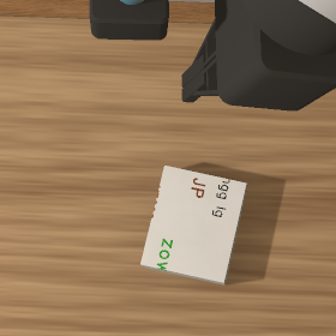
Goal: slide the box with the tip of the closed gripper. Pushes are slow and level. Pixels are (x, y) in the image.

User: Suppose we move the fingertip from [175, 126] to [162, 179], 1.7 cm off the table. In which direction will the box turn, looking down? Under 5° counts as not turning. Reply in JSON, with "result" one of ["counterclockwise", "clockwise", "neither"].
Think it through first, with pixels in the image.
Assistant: In the image, it goes mostly down.
The center of mass is at [195, 225].
The push's line passes left of the center of mass.
Pushing down, left of the center of mass, turns it counterclockwise.
Answer: {"result": "counterclockwise"}
